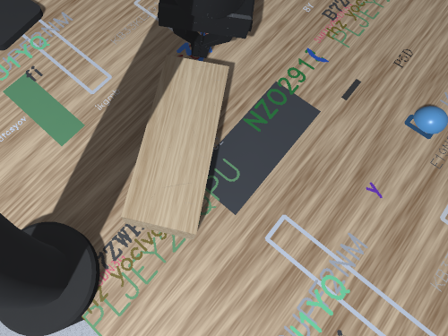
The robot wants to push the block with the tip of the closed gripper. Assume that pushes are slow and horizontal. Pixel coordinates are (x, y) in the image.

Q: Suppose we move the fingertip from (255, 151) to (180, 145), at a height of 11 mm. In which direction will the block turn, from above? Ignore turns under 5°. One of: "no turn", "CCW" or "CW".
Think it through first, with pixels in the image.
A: In the image, it goes mostly left.
The center of mass is at (179, 142).
The push's line passes through the center of mass.
Pushing left, through the center of mass, slides it with almost no turn.
Answer: no turn
